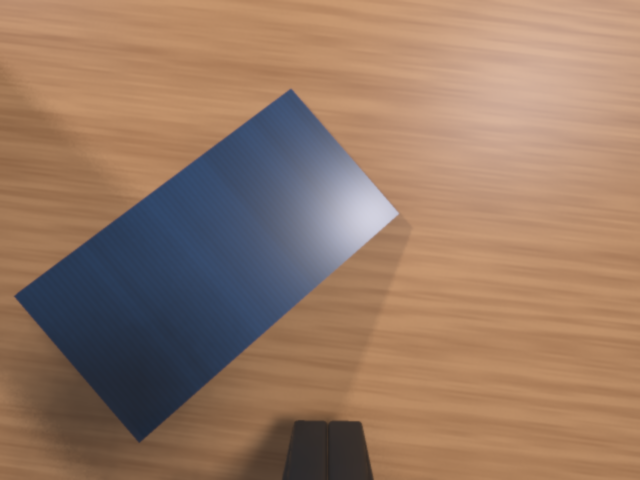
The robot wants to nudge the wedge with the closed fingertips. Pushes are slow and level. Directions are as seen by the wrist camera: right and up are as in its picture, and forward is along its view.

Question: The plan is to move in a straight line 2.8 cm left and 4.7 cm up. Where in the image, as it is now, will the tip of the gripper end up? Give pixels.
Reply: (237, 296)

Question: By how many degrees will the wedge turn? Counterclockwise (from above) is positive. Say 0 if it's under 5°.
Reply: 12
